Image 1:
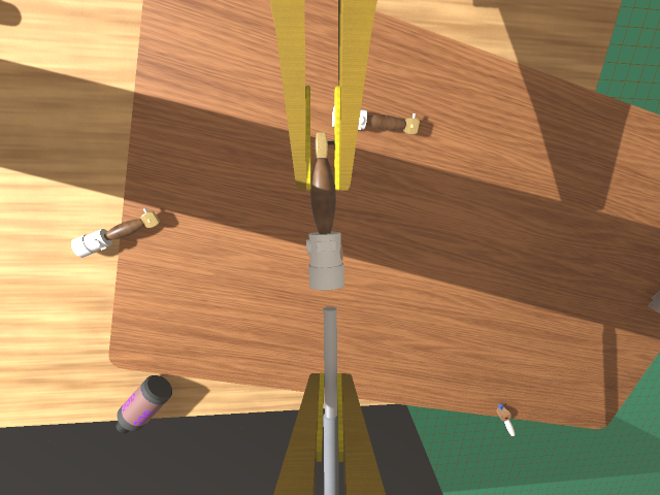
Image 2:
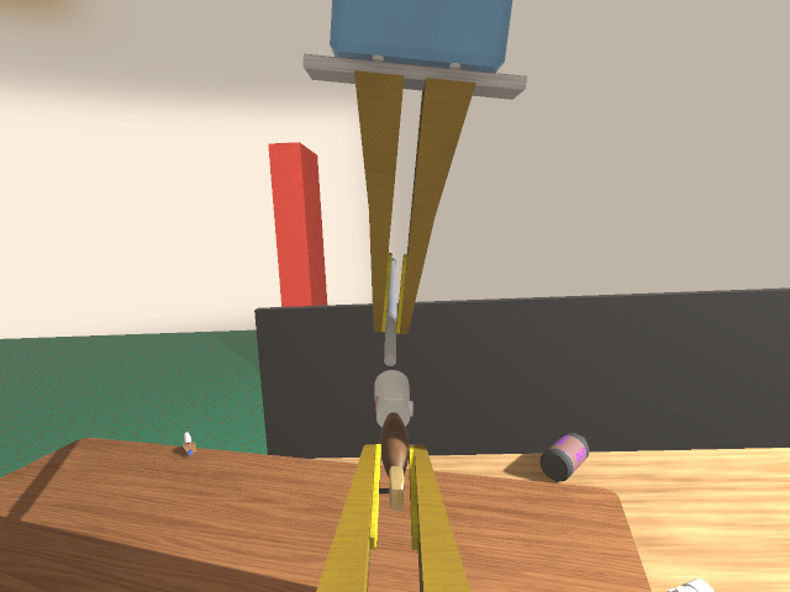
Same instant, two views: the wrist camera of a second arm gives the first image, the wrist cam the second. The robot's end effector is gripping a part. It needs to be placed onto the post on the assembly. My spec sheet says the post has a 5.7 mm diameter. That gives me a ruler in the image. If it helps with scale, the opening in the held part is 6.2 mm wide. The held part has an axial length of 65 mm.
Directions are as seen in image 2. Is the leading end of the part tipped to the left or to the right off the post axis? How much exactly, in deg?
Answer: 2° left
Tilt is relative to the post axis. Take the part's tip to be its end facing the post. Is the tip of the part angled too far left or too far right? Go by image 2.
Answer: Too far left
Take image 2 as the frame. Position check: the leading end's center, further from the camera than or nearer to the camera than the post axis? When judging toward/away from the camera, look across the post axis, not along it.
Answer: Further
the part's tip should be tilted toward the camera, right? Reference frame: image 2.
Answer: no
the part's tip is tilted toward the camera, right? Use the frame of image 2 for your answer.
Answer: yes
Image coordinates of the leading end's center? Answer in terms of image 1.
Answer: (327, 286)
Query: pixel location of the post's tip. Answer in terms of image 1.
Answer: (330, 308)
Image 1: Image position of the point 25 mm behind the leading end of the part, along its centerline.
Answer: (324, 229)
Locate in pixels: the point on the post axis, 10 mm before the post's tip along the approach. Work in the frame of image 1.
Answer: (330, 286)
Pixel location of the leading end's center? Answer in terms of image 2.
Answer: (391, 384)
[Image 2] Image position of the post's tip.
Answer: (390, 360)
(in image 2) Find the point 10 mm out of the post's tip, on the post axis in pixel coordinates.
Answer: (390, 371)
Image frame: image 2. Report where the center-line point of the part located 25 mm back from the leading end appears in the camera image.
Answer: (393, 419)
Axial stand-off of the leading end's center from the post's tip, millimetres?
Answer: 8 mm
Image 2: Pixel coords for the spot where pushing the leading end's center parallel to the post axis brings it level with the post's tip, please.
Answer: (391, 375)
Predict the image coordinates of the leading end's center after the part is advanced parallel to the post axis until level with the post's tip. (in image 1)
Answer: (327, 302)
